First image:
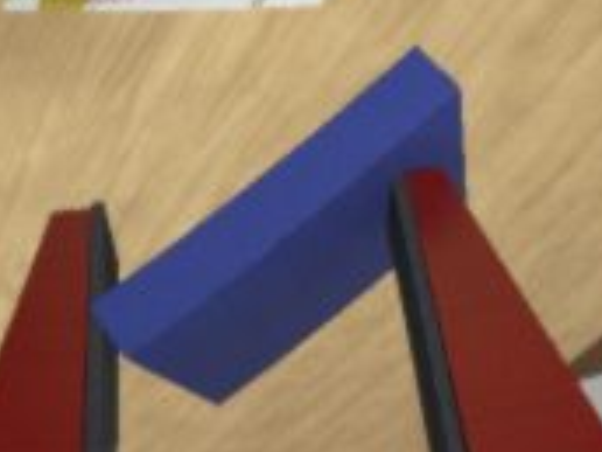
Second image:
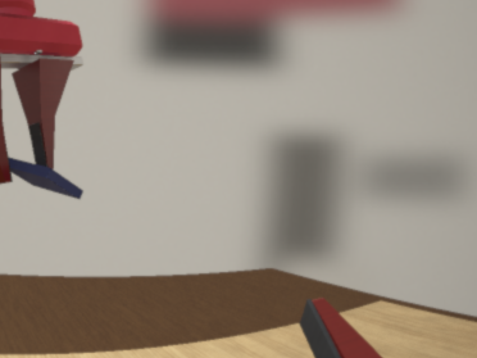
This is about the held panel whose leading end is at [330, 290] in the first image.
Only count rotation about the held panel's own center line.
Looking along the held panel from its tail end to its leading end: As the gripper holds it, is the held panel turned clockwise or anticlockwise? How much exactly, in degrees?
Anticlockwise, 32°
